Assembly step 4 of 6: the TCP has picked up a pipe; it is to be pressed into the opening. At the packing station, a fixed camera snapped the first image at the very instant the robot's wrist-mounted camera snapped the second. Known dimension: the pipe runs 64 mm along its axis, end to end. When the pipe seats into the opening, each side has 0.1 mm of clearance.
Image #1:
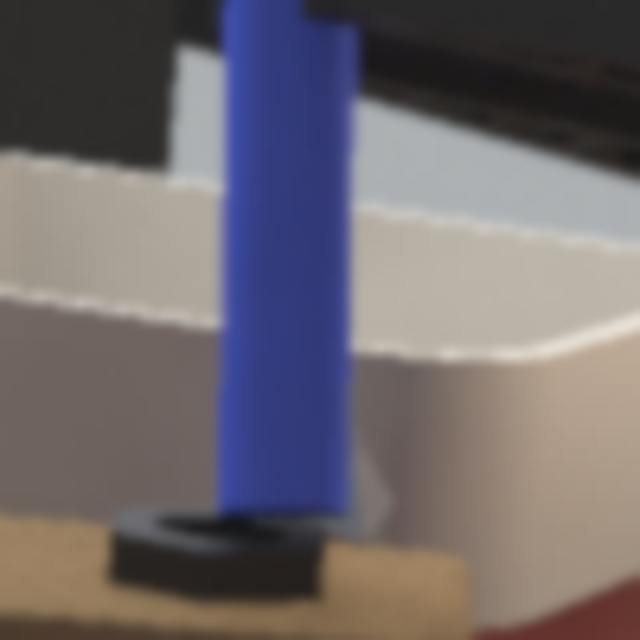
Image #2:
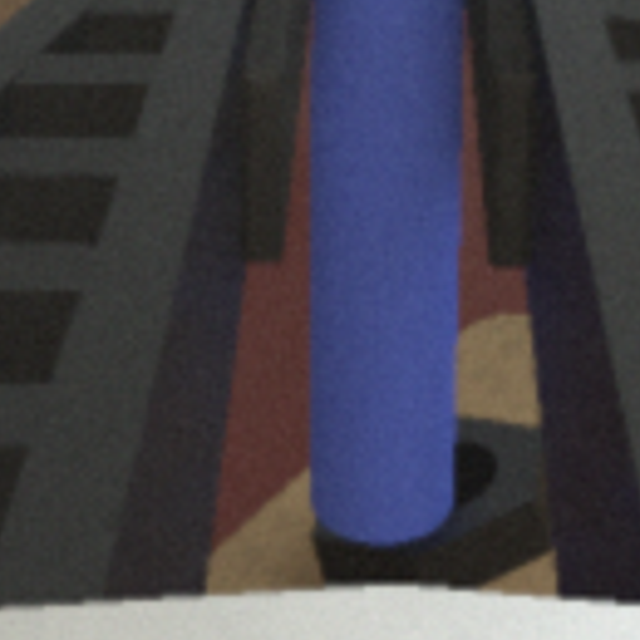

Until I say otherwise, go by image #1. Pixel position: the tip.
(282, 513)

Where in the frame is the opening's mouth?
(220, 527)

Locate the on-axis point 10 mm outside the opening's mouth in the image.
(229, 415)

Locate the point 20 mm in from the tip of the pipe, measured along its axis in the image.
(286, 287)

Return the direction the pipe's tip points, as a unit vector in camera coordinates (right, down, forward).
[0.00, 0.99, -0.11]

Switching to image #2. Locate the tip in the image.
(381, 496)

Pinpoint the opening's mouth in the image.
(429, 480)

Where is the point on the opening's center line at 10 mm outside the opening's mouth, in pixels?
(398, 369)

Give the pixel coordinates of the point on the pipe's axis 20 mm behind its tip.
(384, 273)

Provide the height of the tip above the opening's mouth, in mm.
2

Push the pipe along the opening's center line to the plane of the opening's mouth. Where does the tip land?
(387, 516)

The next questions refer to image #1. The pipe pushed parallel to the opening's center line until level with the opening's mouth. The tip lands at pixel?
(281, 533)

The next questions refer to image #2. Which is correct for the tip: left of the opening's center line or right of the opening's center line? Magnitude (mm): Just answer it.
4 mm left

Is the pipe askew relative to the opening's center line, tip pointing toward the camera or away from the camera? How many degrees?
9 degrees away

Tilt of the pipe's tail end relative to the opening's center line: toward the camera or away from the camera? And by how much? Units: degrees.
9 degrees toward

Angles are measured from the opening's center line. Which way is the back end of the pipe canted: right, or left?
It's canted right.

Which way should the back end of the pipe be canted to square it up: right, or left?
It should be canted left.

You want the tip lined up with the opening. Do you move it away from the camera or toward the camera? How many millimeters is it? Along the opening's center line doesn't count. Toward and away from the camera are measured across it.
3 mm away

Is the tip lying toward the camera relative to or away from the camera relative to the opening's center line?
toward
